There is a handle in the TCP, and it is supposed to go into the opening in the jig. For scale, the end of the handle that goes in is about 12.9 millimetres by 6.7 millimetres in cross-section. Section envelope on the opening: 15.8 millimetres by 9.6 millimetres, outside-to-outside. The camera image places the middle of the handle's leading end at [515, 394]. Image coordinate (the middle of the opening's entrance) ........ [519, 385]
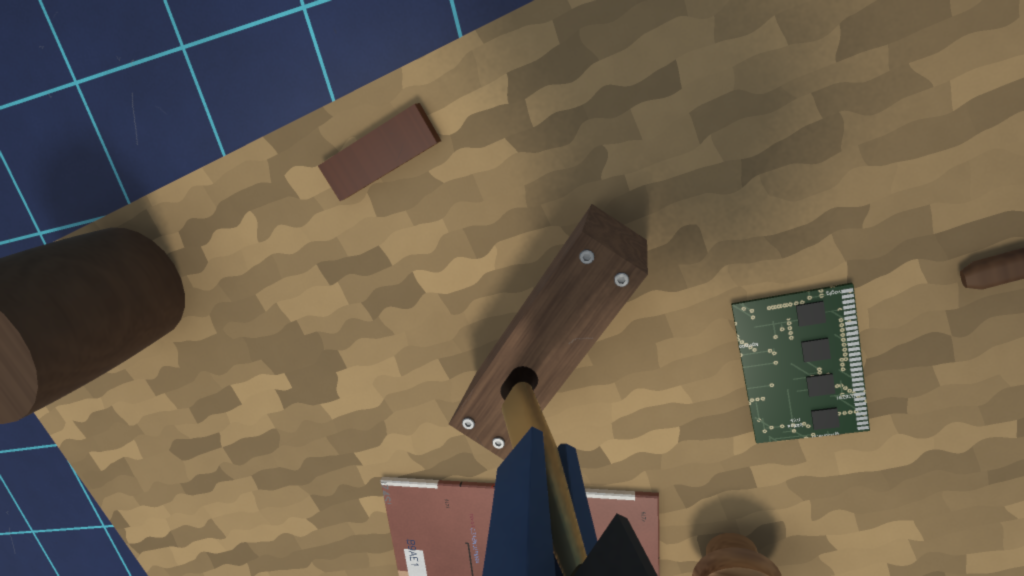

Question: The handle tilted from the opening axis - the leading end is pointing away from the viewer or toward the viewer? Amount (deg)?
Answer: Away, 12 deg
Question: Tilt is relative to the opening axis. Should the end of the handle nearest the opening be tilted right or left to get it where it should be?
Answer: right
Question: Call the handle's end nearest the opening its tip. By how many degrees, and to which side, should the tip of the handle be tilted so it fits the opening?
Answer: 16° to the right
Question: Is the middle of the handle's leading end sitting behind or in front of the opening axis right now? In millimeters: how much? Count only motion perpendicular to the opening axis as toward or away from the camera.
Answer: Behind, 0.4 mm
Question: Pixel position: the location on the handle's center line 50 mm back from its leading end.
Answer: [544, 478]
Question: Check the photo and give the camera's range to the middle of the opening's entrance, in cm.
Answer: 20.3 cm
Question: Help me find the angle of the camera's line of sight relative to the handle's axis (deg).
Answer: 26 deg
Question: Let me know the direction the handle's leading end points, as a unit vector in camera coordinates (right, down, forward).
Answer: [-0.14, -0.24, 0.96]
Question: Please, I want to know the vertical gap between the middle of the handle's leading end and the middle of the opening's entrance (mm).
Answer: 5.2 mm
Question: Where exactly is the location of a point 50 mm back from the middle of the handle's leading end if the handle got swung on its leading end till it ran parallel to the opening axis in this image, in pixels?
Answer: [476, 496]
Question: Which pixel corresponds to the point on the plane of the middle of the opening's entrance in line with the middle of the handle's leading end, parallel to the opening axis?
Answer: [518, 386]
